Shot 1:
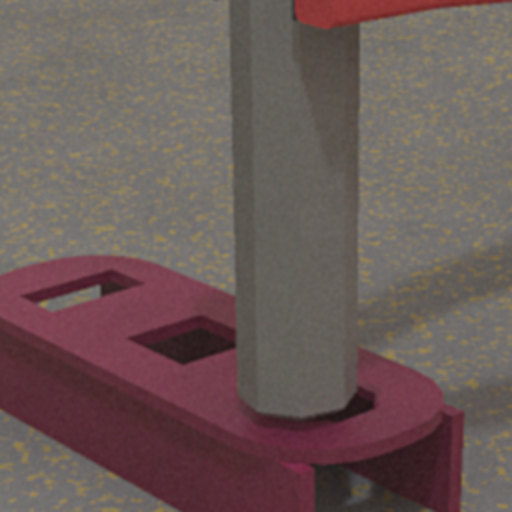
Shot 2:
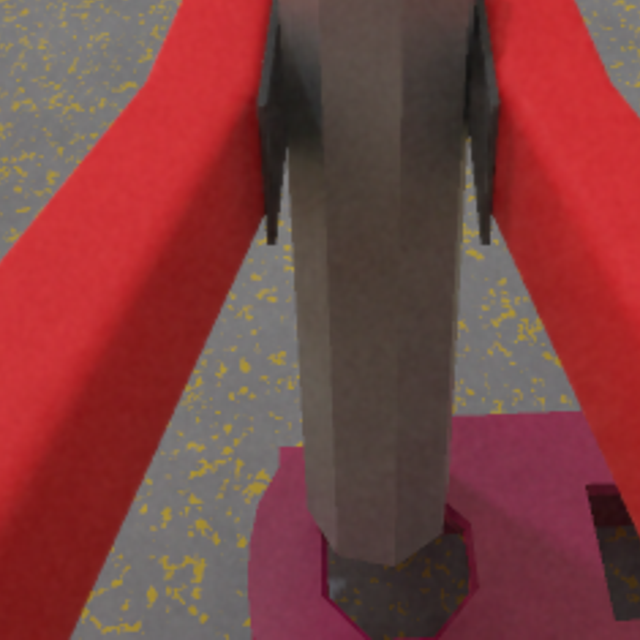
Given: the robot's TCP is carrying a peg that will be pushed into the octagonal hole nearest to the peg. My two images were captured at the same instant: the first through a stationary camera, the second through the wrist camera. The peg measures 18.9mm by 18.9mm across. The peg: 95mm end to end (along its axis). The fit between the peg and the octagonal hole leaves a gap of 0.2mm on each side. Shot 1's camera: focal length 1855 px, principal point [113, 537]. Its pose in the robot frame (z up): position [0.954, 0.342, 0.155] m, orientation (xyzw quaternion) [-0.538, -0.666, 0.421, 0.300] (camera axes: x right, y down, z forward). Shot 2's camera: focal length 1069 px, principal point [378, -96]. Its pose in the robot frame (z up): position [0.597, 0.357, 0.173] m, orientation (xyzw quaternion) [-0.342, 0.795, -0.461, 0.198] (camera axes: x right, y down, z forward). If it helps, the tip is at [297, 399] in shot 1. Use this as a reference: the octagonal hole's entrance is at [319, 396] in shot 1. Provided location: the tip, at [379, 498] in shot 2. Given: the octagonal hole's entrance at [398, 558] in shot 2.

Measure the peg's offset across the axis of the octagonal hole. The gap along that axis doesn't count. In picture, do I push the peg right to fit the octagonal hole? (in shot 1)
Yes

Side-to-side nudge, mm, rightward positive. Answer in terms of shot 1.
4 mm

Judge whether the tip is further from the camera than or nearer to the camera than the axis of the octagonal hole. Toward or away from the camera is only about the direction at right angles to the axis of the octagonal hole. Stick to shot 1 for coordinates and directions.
Nearer

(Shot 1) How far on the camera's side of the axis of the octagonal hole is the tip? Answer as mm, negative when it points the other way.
6

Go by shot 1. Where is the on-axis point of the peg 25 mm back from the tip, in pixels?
[296, 261]

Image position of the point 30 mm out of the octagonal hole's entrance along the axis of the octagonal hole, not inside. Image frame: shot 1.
[319, 233]

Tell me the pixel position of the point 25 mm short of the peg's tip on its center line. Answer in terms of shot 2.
[379, 384]

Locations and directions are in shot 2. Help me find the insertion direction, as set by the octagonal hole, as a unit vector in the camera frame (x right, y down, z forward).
[0.00, 0.87, 0.50]

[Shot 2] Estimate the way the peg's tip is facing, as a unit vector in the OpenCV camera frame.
[0.00, 0.87, 0.50]

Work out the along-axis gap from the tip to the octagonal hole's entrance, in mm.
2

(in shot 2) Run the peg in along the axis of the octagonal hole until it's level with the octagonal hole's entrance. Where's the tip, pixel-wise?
[379, 508]

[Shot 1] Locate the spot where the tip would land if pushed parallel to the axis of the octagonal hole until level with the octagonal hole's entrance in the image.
[297, 411]

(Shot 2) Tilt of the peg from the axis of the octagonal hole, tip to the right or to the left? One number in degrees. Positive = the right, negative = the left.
0
